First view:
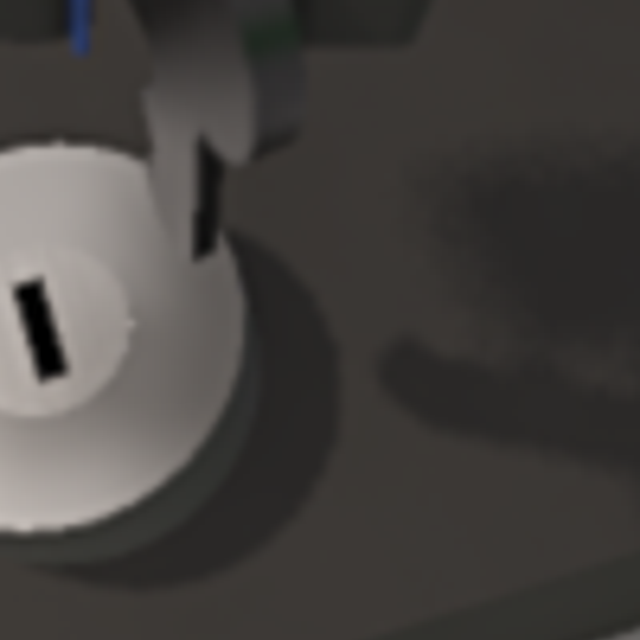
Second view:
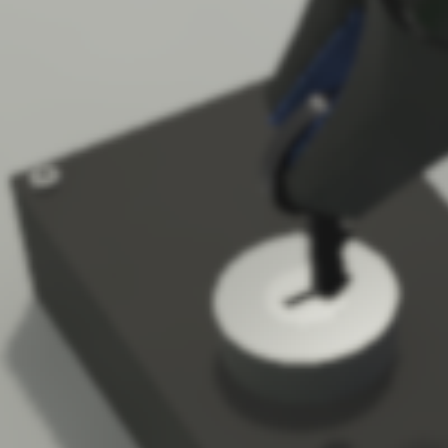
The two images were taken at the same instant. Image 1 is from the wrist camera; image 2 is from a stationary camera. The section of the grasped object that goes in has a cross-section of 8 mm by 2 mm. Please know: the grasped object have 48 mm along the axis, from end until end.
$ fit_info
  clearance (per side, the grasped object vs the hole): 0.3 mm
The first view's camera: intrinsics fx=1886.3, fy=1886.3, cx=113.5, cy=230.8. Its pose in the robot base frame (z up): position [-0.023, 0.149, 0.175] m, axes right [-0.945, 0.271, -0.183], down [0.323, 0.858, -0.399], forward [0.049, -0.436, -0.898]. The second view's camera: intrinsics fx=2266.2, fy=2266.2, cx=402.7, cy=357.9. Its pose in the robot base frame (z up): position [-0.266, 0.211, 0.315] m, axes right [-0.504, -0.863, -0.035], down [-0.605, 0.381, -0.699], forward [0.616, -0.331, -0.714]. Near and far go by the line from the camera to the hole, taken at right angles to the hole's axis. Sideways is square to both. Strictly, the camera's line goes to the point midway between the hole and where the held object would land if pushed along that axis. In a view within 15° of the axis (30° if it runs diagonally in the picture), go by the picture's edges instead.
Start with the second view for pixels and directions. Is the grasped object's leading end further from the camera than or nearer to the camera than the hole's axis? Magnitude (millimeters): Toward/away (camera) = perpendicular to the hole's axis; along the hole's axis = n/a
nearer, 11.8 mm
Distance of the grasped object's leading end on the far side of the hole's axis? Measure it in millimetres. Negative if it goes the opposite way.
-11.8
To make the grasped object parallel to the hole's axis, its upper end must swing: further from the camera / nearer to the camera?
further
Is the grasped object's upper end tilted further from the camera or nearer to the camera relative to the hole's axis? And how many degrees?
nearer, 9 degrees
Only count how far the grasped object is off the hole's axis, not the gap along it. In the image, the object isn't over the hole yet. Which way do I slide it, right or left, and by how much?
Left, 4.8 mm
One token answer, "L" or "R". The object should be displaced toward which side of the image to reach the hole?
L
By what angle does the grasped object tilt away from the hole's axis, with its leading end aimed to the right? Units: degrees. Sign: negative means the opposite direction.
0
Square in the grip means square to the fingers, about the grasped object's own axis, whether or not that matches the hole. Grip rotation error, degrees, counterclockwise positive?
+27°
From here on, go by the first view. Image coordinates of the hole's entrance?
[40, 329]
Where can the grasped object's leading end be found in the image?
[178, 226]
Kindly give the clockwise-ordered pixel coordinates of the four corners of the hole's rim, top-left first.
[10, 286], [42, 275], [71, 374], [38, 384]
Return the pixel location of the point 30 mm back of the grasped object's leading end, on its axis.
[184, 21]
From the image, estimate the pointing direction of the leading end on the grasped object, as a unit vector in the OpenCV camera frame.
[0.02, 0.38, 0.92]
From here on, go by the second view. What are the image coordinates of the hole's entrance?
[305, 296]
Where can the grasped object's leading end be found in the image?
[334, 295]
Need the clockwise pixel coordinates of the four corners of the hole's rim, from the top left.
[280, 301], [323, 282], [331, 291], [287, 309]
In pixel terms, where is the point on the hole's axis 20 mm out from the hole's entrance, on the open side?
[297, 210]
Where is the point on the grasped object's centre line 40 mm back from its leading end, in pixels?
[322, 138]
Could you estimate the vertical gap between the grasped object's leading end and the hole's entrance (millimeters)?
11.0 mm
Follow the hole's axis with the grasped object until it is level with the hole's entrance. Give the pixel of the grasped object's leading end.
[337, 342]
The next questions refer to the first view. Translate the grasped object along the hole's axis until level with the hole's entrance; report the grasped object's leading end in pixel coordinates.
[200, 284]
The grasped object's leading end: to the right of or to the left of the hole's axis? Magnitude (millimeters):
right, 12.5 mm
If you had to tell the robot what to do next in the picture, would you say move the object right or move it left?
I'd say move it left.
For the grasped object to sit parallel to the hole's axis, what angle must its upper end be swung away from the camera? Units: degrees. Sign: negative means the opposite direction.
+5
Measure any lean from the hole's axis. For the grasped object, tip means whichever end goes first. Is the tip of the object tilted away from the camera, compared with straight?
Yes
